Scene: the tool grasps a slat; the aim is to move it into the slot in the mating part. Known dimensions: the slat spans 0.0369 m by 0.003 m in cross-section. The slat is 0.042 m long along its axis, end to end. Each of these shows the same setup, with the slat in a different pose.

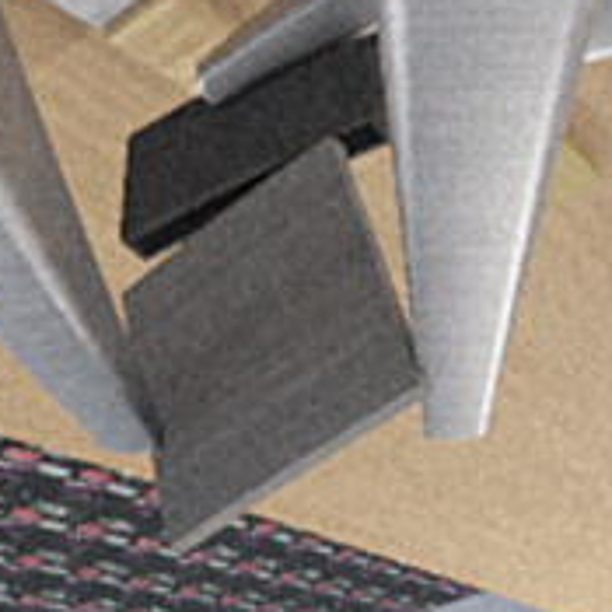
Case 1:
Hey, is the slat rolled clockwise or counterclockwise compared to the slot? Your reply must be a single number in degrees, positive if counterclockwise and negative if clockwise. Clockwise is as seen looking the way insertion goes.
6
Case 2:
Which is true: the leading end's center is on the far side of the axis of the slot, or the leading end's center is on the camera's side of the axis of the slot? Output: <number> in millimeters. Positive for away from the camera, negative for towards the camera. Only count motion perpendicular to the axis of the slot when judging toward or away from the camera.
3
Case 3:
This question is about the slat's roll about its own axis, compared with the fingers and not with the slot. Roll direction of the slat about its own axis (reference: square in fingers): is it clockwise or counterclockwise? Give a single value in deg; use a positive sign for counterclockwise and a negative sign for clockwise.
29
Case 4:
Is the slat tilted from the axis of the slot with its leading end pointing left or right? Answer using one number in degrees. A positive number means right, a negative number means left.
-10
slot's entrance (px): (251, 190)
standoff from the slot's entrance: 3 mm

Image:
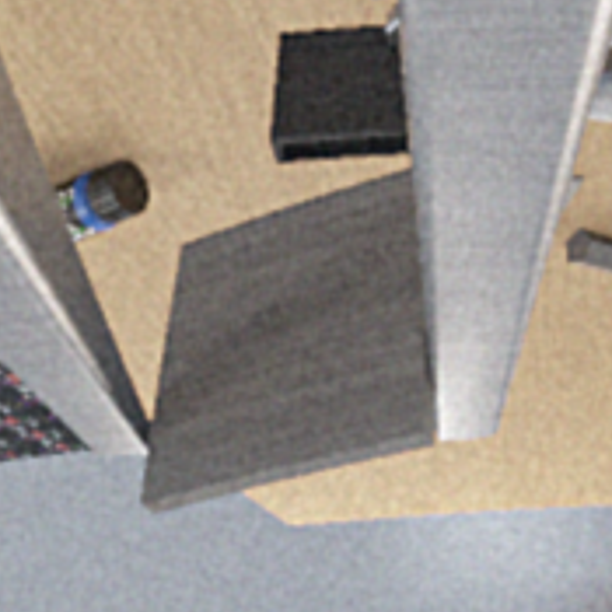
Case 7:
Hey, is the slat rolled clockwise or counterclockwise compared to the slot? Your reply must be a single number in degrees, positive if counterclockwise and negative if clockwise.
20
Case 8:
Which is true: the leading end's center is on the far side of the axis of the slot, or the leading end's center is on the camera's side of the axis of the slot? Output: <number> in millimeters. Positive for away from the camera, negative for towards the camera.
-5
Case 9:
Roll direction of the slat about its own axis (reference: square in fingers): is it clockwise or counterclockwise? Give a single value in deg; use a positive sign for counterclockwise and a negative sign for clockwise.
20
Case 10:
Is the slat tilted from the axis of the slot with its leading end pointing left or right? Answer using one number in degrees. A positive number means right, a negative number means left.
2
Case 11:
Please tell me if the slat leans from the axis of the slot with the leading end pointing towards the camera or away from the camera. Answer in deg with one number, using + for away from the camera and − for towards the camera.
8
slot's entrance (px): (411, 143)
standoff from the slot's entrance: 16 mm

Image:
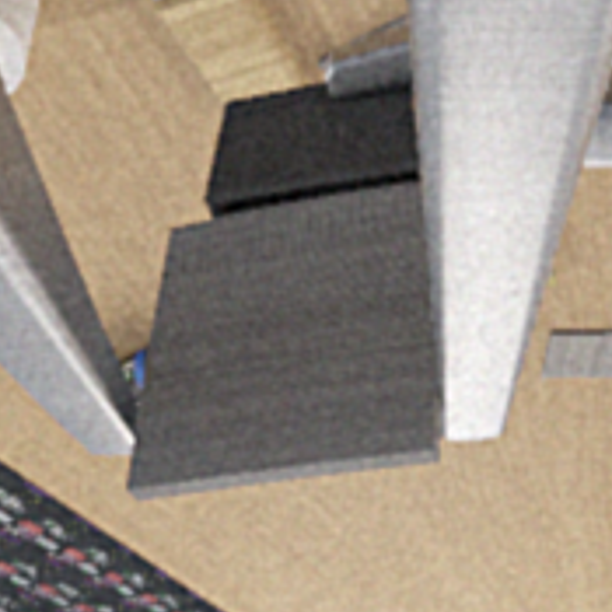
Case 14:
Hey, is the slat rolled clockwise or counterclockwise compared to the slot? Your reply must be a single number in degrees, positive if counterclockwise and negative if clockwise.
2
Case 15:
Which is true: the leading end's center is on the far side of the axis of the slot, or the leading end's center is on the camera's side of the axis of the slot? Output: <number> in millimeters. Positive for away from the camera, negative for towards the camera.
3
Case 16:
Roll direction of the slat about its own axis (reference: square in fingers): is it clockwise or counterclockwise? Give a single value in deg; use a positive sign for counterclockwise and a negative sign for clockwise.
9
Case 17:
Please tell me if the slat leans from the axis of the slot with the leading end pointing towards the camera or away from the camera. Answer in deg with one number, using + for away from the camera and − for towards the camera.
-4
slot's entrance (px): (355, 190)
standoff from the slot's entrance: 1 mm
